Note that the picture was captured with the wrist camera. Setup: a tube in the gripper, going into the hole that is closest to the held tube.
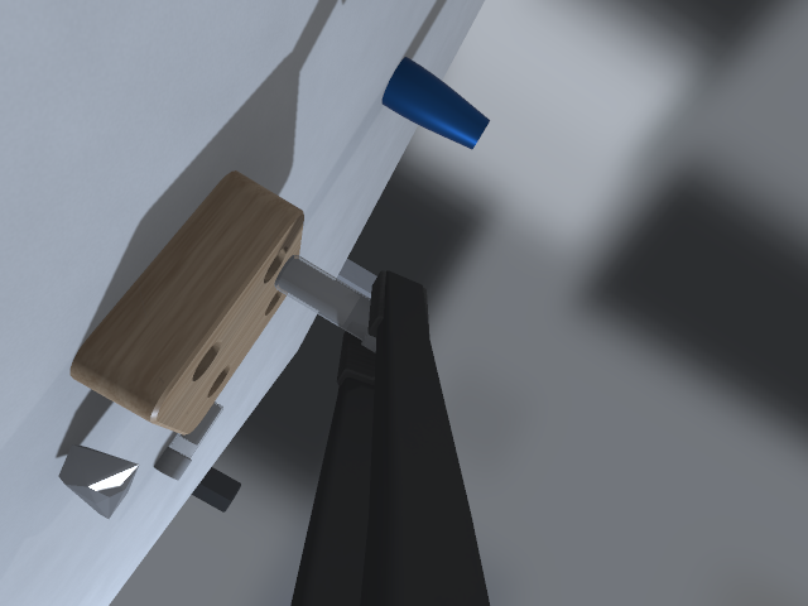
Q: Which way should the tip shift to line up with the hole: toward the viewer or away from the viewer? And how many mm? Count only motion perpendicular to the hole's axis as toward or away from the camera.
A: 0.0 mm
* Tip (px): (284, 270)
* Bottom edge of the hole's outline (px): (264, 283)
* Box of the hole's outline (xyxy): [263, 246, 287, 283]
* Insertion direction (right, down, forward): [-0.86, -0.51, -0.05]
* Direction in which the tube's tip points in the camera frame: [-0.85, -0.52, -0.06]
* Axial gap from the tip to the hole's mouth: 3.0 mm
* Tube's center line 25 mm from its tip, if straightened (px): (356, 313)
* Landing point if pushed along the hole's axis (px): (275, 265)
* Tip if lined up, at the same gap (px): (284, 270)
